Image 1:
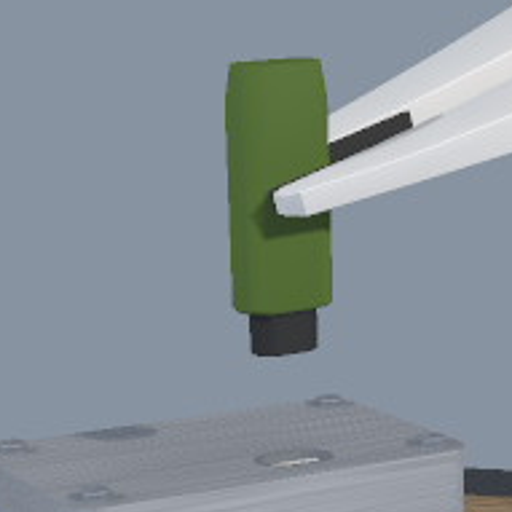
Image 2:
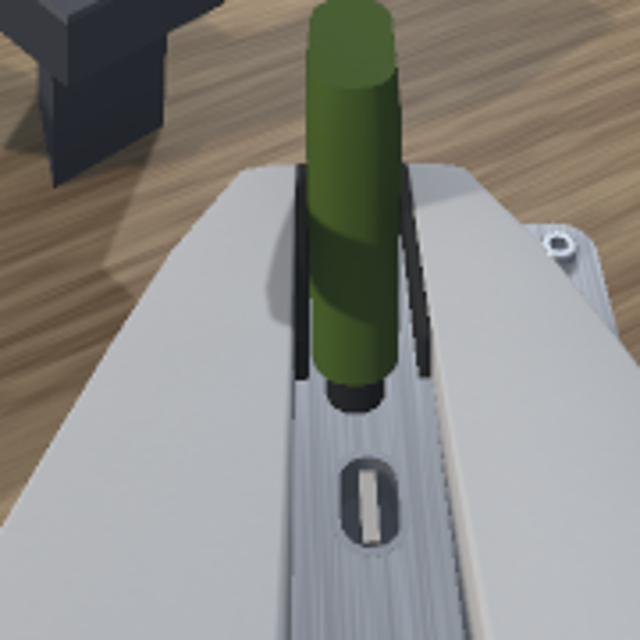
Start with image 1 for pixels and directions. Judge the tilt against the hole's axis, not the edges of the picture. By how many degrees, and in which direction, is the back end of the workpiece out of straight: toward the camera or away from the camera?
2°, toward the camera
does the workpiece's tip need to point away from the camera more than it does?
no
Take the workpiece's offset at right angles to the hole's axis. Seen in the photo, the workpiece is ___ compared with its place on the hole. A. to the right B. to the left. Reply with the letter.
B
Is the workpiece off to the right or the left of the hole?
It's off to the left.
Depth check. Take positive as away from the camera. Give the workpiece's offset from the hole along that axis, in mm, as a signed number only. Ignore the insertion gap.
-3.0
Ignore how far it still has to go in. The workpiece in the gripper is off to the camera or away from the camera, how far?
To the camera, 3.0 mm.
